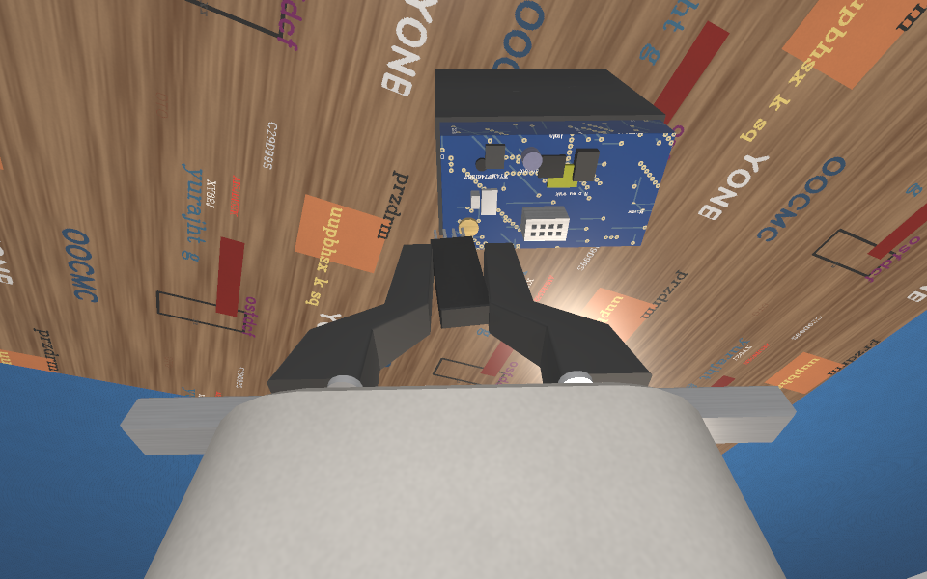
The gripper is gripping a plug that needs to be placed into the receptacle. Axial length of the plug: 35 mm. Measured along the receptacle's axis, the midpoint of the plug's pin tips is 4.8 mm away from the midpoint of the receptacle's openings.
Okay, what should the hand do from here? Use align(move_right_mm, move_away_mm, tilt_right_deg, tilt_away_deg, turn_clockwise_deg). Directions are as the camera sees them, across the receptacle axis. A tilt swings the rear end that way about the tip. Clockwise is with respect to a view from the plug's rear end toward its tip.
align(27.6, 9.1, -5, -1, 1)

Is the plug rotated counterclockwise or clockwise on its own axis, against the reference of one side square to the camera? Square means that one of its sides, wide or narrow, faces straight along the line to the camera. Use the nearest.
Clockwise
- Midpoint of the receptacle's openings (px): [546, 230]
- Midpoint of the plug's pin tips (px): [448, 233]
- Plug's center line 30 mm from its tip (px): [463, 303]
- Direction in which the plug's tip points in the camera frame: [-0.14, -0.63, 0.76]
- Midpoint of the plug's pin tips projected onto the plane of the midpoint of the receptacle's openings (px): [448, 224]
